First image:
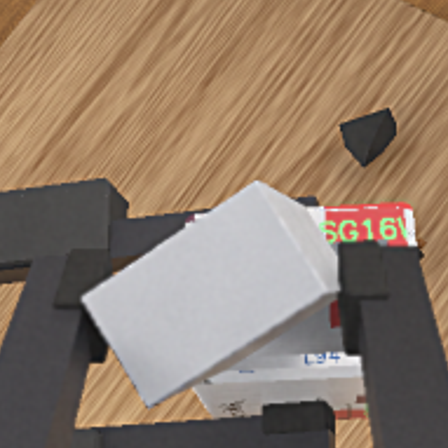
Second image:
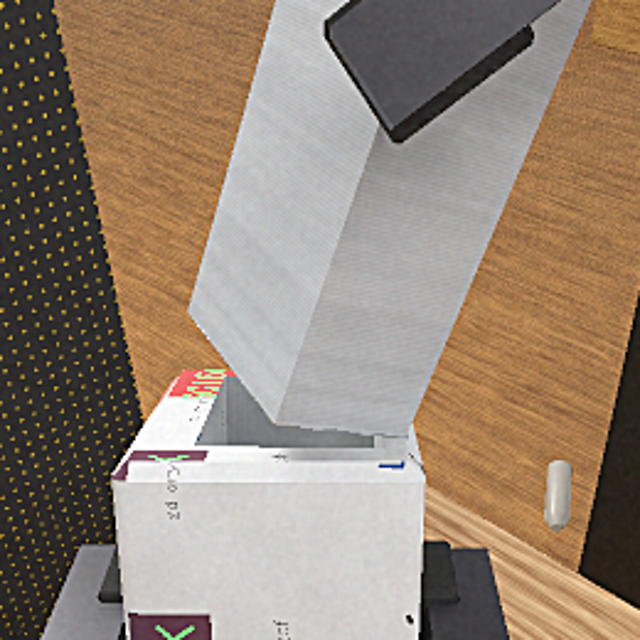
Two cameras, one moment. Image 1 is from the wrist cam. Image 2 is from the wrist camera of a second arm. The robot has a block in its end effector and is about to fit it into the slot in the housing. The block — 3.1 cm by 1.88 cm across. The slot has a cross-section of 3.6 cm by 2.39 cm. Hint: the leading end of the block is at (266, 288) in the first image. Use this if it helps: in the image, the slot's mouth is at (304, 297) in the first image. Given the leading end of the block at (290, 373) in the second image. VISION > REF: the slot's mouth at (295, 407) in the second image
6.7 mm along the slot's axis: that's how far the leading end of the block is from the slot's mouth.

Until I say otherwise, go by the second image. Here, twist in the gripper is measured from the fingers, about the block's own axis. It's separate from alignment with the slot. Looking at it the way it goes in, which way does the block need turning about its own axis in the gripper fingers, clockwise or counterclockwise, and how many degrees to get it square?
31.0° clockwise
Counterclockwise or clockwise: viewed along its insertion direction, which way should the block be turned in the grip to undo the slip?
It should be turned clockwise in the grip.
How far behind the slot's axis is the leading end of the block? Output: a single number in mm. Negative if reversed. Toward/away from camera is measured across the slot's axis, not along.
-7
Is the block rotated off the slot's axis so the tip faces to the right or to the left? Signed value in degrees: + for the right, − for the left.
-19.0
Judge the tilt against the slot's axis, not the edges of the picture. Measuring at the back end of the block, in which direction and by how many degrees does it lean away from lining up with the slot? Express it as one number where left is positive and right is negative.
-19.0°
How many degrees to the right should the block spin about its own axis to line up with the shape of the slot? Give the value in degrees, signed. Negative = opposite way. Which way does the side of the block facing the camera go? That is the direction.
-28.6
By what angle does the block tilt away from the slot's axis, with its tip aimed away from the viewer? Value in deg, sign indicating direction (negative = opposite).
7.5
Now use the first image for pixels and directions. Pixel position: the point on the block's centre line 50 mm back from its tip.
(208, 294)
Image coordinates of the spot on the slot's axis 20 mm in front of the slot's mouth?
(300, 264)
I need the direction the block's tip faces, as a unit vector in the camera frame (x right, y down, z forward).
[0.18, 0.04, 0.98]
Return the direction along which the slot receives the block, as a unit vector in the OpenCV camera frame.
[0.09, 0.38, 0.92]
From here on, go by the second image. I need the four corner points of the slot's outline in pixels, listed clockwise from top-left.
(225, 376), (375, 376), (385, 447), (192, 447)
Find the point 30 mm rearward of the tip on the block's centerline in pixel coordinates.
(370, 144)
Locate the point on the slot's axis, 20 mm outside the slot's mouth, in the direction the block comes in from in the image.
(293, 262)
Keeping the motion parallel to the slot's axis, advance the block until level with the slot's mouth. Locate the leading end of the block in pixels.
(291, 422)
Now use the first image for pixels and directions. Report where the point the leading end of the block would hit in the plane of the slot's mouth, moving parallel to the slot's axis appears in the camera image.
(268, 298)
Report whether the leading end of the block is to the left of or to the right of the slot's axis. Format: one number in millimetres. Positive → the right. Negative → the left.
-7
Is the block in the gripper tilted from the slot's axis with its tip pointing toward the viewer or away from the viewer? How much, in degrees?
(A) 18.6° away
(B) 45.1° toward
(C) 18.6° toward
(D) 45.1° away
A
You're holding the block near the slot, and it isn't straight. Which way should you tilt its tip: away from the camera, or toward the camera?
toward
